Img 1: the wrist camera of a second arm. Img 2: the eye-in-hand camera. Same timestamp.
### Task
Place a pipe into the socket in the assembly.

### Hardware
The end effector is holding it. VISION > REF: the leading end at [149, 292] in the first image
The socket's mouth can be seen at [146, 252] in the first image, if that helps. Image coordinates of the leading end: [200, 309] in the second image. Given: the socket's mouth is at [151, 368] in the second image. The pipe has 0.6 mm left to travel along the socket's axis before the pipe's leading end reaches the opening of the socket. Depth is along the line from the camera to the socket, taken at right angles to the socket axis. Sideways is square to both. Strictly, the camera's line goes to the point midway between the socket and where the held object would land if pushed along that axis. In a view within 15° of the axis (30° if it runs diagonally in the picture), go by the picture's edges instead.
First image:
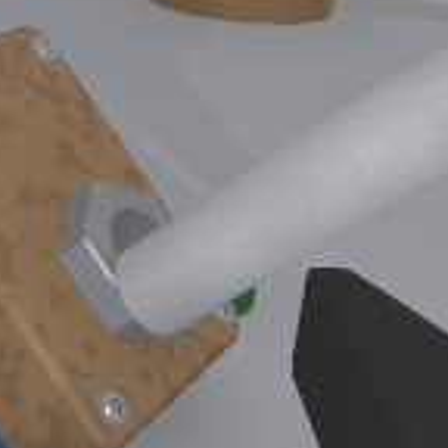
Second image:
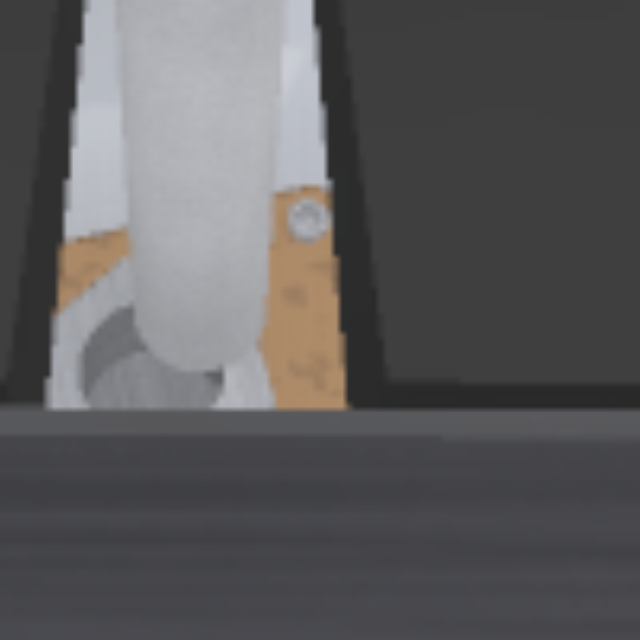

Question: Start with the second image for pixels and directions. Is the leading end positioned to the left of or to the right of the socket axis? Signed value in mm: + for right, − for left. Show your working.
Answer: Leading end at [200, 309], socket at [151, 368]
Gap along the axis ≈ 0.6 mm
Pushed straight in, it lands at [200, 311]
Its miss has a component of 49.2 px right
Scale that way ≈ 9.46 px/mm
Offset = 49.2 / 9.46 = 5.2 mm
So: +5.2

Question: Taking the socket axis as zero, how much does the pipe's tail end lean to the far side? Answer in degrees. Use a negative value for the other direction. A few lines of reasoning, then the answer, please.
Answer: If it were straight, the pipe would be seen about 27° from end-on
It's seen about 27° from end-on
Its tail end leans 27 - 27 = 0°
So: 0

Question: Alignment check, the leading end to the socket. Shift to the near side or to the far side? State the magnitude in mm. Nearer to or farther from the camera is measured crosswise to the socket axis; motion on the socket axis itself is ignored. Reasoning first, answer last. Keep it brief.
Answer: The second image: leading end at [200, 309], socket at [151, 368]
The first image: leading end at [149, 292], socket at [146, 252]
Let g be the gap along the axis, d the offset away from the second image's camera, and s the offset to the right in the second image
s ≈ 5.2 mm
In the second image it looks 5.7 mm out along the axis: 0.42 g + 0.91 d - 0.03 s = 5.7
In the first image it looks -2.9 mm out along the axis: 0.84 g - 0.11 d - 0.53 s = -2.9
Solving: g = 0.6 mm, d = 6.1 mm
So: 6.1 mm to the near side
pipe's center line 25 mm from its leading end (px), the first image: [278, 212]
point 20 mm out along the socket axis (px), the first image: [245, 188]
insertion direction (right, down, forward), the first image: [-0.60, 0.40, 0.69]
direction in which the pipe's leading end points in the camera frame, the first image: [-0.61, 0.40, 0.69]
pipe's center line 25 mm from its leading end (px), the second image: [200, 182]
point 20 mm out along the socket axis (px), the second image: [147, 274]
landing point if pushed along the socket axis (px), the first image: [146, 294]
